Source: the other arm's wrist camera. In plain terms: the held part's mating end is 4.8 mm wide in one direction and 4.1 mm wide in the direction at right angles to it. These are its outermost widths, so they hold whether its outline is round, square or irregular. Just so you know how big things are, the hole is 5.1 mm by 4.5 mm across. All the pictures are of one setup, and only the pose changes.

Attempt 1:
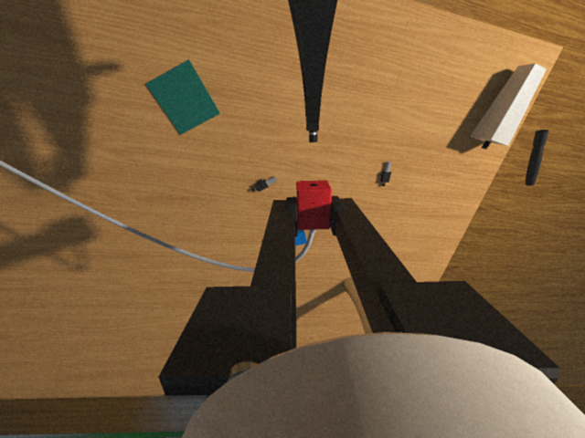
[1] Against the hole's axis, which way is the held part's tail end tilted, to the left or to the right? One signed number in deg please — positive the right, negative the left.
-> -2
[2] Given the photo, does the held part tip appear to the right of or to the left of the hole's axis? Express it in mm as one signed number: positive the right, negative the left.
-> -0.4
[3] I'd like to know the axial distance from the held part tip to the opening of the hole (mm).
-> 22.6 mm

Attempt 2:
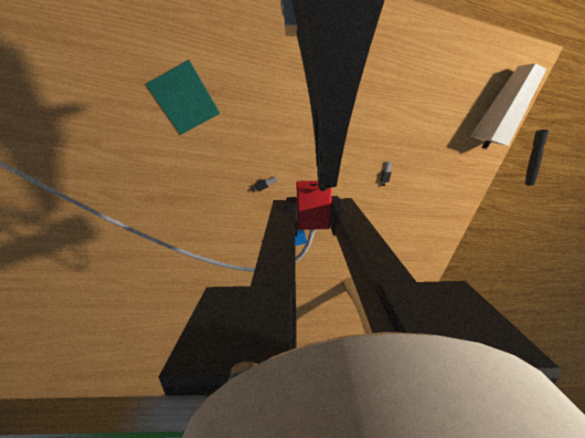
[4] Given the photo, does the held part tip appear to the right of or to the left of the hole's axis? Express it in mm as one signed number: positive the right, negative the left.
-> 5.4
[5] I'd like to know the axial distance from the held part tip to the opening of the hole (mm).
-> 1.5 mm

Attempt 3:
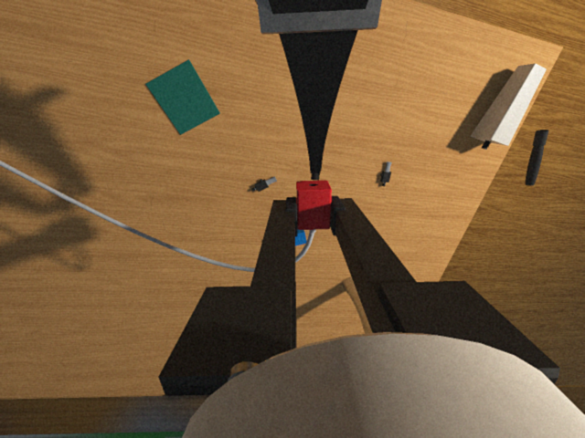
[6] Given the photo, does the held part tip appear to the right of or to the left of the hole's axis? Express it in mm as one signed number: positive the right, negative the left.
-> 0.7
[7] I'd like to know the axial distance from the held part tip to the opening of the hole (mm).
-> 2.5 mm

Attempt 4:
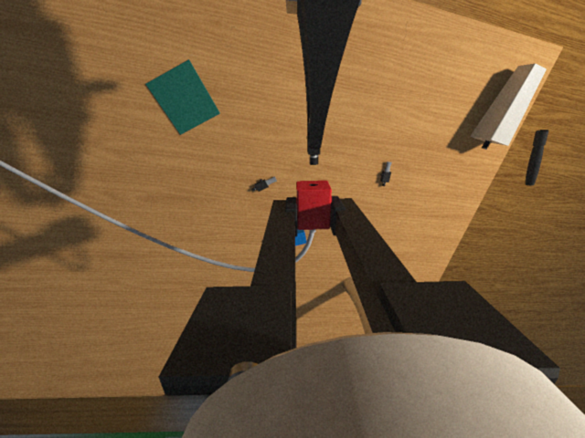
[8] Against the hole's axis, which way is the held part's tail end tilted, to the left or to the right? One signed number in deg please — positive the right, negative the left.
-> 0
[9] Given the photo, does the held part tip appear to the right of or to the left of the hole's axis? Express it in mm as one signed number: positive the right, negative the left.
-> 0.0
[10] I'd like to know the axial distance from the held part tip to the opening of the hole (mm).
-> 11.7 mm
